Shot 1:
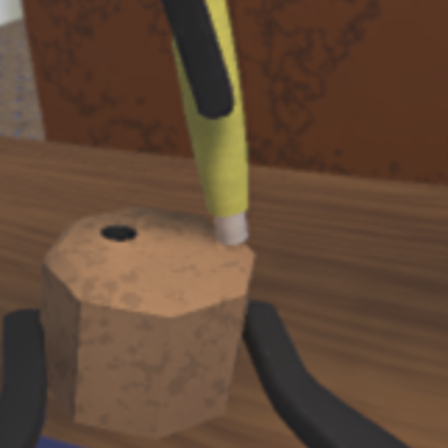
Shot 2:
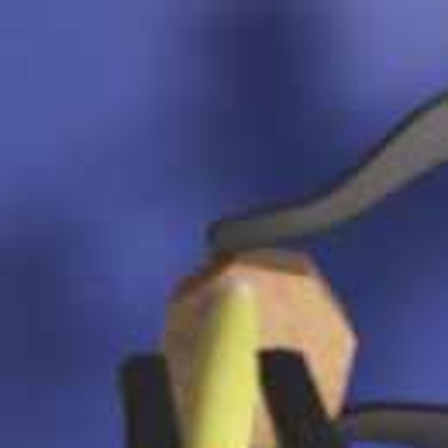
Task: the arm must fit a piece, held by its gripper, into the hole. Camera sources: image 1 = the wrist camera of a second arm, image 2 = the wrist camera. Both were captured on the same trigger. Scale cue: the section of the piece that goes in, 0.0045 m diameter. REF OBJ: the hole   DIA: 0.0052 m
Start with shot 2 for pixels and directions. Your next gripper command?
Swing the piece's tail end 13 deg toward the camera, pivoting on its tip. Move the piece 17 mm away from the camera. Then push it straight in.
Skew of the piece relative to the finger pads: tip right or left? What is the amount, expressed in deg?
Right, 14 deg
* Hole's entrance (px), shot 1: (119, 232)
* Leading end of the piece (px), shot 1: (232, 238)
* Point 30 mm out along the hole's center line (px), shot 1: (128, 36)
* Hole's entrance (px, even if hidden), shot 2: (228, 398)
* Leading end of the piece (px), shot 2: (236, 292)
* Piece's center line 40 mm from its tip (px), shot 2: (214, 442)
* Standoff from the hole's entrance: 1 mm
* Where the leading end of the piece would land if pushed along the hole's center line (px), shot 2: (236, 291)
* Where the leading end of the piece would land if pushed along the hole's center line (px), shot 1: (231, 242)
